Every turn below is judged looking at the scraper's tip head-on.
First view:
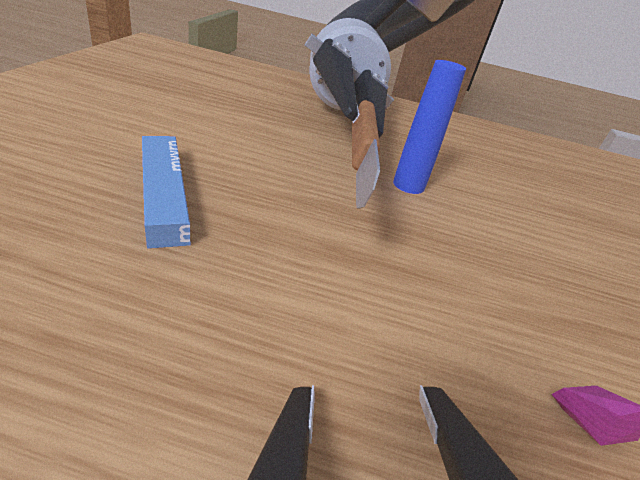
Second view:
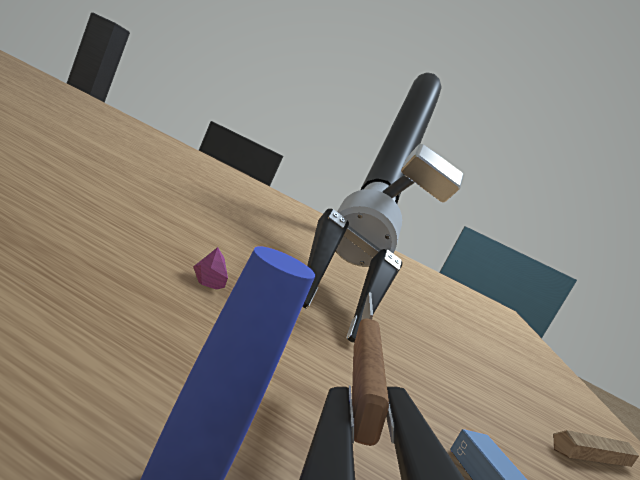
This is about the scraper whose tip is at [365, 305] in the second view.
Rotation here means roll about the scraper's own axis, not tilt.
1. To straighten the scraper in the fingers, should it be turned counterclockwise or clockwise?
clockwise
